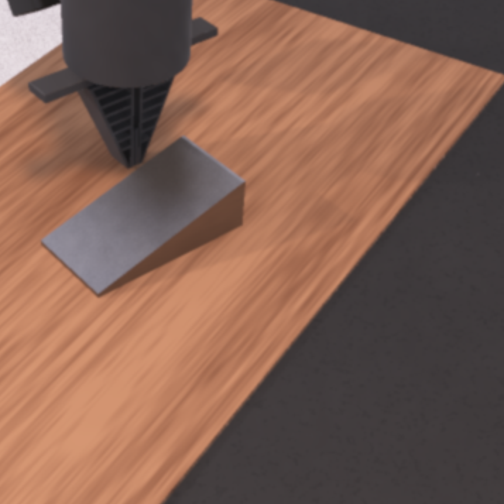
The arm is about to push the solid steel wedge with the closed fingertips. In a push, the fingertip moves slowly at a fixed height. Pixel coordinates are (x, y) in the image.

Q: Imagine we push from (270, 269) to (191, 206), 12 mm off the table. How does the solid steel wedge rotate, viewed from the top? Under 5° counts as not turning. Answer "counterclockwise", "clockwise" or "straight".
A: counterclockwise

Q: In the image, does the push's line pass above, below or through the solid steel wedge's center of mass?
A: Above it

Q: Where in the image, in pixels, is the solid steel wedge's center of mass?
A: (162, 210)

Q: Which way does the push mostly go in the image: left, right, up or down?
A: left
